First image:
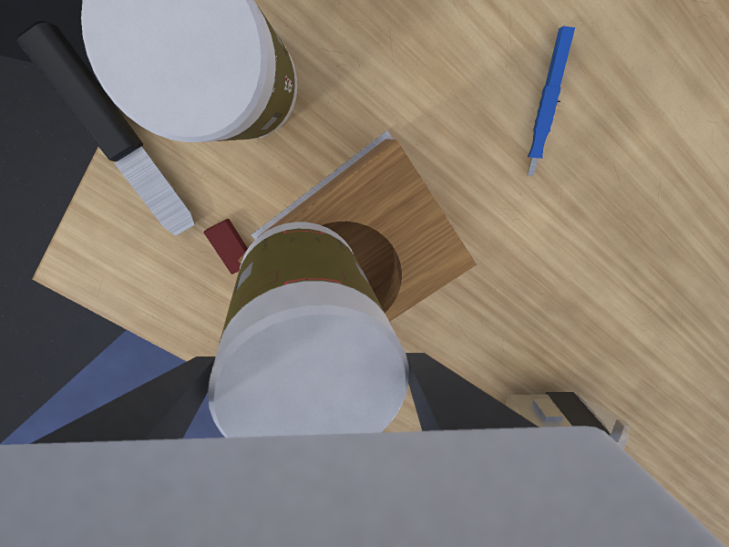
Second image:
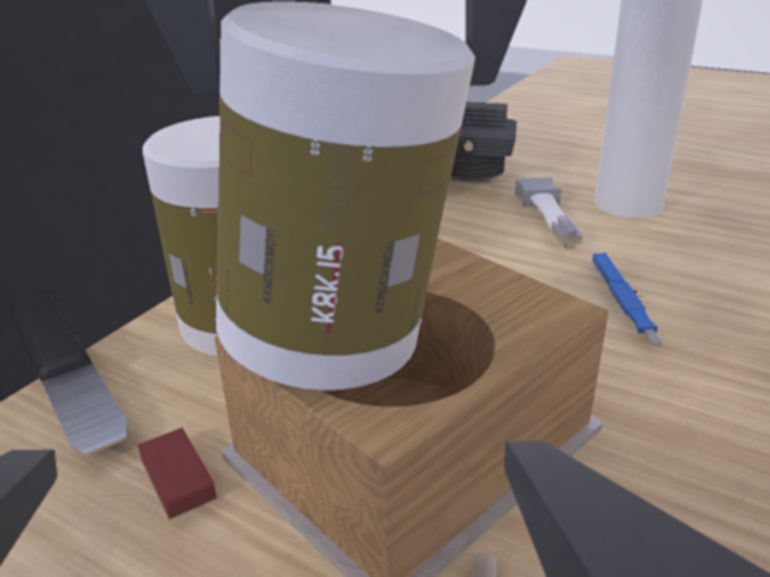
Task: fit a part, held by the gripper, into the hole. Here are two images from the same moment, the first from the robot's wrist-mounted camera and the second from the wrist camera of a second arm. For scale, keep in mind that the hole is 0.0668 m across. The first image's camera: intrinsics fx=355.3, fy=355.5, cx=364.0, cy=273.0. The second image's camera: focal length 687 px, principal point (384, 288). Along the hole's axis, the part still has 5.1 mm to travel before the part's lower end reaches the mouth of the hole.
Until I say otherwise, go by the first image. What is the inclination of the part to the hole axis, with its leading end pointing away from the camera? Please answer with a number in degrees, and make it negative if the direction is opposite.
-1
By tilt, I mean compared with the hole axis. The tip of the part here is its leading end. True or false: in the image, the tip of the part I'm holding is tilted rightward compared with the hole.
False
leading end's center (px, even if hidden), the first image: (300, 277)
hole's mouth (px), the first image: (344, 278)
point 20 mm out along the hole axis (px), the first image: (344, 292)
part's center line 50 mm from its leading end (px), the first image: (306, 324)
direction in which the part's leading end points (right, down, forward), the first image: [-0.21, -0.40, 0.89]
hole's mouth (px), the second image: (392, 340)
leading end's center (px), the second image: (317, 328)
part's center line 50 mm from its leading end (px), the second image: (333, 187)
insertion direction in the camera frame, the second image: [0.02, 0.86, 0.51]
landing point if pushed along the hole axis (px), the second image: (318, 341)
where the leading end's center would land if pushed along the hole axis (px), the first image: (301, 274)
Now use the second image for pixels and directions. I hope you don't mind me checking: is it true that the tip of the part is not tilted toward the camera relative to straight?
Yes
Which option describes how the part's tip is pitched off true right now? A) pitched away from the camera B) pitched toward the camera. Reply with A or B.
A
